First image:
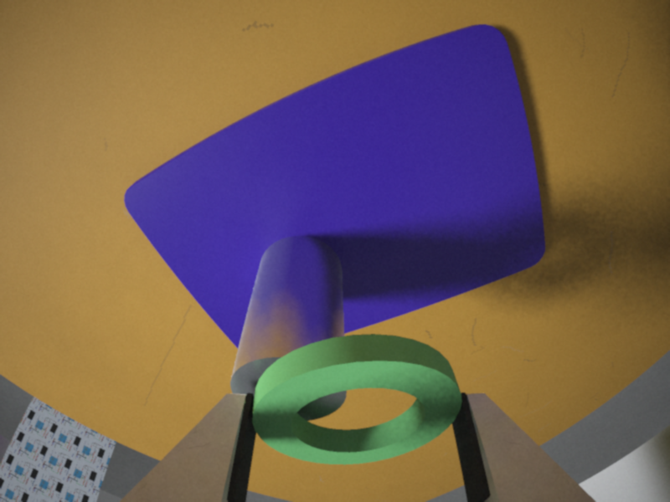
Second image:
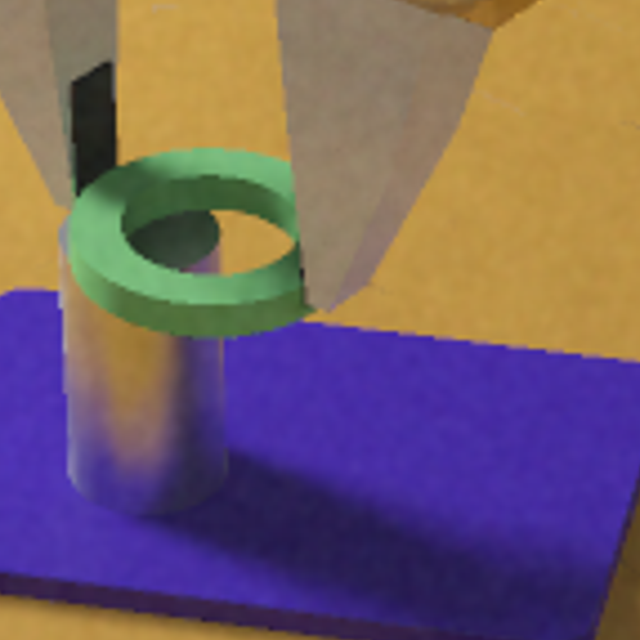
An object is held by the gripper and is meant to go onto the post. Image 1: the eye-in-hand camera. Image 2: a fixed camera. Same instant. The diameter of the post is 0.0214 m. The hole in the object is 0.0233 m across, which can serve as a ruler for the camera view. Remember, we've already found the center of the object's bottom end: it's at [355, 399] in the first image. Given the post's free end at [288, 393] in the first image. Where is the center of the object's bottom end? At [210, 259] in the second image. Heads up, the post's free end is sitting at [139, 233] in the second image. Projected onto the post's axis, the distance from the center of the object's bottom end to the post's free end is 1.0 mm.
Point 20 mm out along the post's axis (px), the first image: [279, 496]
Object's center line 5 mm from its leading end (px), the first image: [358, 423]
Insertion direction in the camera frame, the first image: [-0.01, -0.55, 0.83]
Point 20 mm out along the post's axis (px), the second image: [134, 102]
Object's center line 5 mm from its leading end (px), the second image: [210, 227]
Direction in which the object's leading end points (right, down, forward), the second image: [-0.05, 0.82, 0.57]
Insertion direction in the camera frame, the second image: [-0.01, 0.84, 0.55]
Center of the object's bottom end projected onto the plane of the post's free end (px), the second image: [210, 265]
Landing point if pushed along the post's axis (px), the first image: [355, 395]
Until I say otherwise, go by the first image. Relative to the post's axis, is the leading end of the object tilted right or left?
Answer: Left
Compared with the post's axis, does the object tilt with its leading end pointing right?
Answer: No
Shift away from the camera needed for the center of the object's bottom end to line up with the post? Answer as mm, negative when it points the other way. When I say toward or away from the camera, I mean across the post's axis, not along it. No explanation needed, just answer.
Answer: -0.1
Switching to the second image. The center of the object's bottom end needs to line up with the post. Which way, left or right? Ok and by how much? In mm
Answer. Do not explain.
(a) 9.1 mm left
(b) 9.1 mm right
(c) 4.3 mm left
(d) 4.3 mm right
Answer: a
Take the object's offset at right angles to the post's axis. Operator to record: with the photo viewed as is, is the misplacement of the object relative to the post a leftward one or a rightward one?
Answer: Rightward
